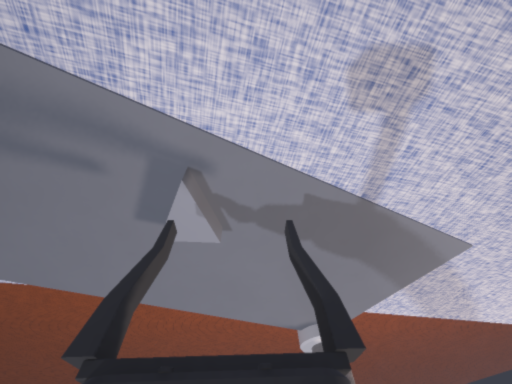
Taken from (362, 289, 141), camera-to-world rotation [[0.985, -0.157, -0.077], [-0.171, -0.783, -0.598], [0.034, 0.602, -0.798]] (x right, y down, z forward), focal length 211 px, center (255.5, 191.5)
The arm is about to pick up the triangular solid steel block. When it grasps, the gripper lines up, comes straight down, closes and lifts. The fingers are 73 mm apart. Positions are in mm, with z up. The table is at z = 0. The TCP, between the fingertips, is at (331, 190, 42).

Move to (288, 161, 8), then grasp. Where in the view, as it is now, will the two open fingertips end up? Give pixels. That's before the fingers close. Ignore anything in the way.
(152, 228) and (234, 227)

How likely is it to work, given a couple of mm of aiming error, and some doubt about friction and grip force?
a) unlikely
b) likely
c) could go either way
b

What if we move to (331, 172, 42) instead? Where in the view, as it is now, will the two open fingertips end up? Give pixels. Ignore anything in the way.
(185, 243) and (287, 243)

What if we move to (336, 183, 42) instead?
(187, 232) and (293, 232)

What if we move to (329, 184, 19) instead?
(183, 211) and (278, 211)

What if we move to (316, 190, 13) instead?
(167, 201) and (261, 201)
